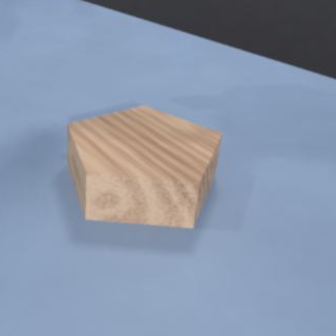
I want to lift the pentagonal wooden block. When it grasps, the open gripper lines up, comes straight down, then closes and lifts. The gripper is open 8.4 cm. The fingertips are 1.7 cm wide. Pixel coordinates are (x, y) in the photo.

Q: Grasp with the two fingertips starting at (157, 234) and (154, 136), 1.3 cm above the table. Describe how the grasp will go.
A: A finger hits the pentagonal wooden block on the way in.
